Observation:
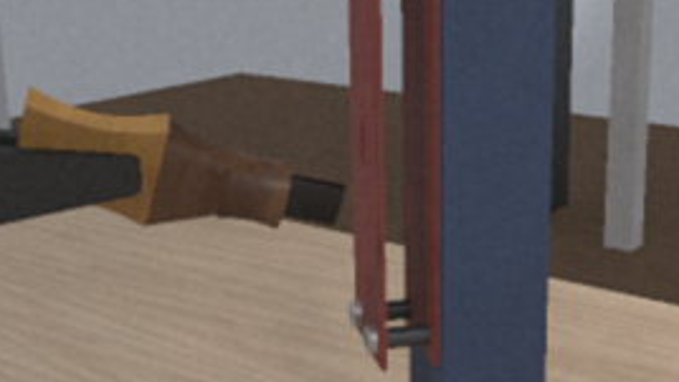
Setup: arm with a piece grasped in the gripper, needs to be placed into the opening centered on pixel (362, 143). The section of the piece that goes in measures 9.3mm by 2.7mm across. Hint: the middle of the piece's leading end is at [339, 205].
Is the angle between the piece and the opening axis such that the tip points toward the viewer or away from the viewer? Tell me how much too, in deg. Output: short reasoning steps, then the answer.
If it were straight, the piece would be seen about 80° from end-on
It's seen about 77° from end-on
Its tail end leans 80 - 77 = 3° toward the viewer, so its tip points away from the viewer
=> 3° away
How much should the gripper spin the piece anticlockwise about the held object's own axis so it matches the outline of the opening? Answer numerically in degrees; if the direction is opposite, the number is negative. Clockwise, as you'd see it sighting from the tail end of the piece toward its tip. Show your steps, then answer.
Across its tip, its midline runs from [333, 222] to [345, 187]
Matched to the opening, that would run from [334, 225] to [344, 184]
So it's rolled about 18° clockwise
=> +18
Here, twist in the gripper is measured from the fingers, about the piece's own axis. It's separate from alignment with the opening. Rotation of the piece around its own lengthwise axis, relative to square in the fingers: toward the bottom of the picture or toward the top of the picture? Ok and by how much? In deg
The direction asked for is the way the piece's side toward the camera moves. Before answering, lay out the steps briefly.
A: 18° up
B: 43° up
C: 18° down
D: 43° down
Across its tip, its midline runs from [333, 222] to [345, 187]
Square in the fingers, that would run from [334, 225] to [344, 184]
So it's rolled about 18° toward the bottom of the picture
=> C
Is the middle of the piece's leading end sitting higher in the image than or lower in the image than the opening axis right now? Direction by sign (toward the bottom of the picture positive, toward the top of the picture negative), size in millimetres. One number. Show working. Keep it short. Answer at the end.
Tip at [339, 205], opening at [362, 143]
Gap along the axis ≈ 9.1 mm
Pushed straight in, it lands at [382, 201]
Its miss has a component of 59.3 px toward the bottom of the picture
Scale that way ≈ 4.65 px/mm
Offset = 59.3 / 4.65 = 12.8 mm
=> +12.8
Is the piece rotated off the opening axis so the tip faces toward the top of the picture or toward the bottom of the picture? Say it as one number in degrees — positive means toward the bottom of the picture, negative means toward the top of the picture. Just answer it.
+15
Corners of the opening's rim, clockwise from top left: [360, 119], [364, 122], [365, 168], [361, 164]
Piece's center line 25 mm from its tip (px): [220, 183]
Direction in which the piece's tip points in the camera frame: [0.94, 0.18, 0.28]
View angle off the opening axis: 78°
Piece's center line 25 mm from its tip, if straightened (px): [218, 214]
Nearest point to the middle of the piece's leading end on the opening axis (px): [322, 146]
